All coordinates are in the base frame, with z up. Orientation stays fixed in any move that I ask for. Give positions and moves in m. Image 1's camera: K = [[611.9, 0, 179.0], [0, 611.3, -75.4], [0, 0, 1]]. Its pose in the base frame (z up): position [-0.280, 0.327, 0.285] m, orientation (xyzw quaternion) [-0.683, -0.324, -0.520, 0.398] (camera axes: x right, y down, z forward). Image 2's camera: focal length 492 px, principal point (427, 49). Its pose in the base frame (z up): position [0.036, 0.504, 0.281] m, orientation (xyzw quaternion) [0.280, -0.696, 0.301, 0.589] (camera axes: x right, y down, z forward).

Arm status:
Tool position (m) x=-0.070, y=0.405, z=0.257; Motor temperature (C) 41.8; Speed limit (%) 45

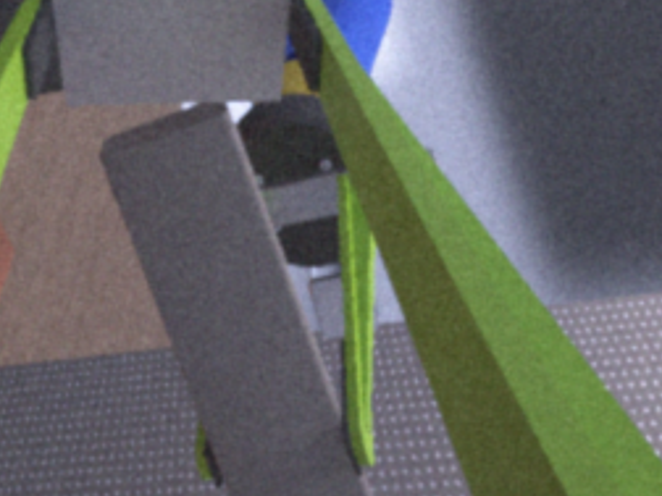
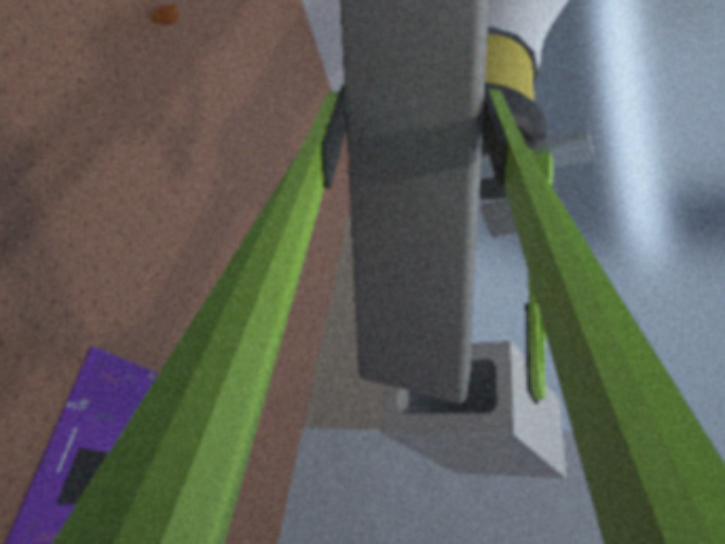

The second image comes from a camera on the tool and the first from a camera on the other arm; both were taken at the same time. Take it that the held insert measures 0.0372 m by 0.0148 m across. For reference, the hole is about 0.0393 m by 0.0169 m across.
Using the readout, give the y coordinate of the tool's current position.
0.405
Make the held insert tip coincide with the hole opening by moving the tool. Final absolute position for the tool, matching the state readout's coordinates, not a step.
x=-0.092, y=0.404, z=0.265
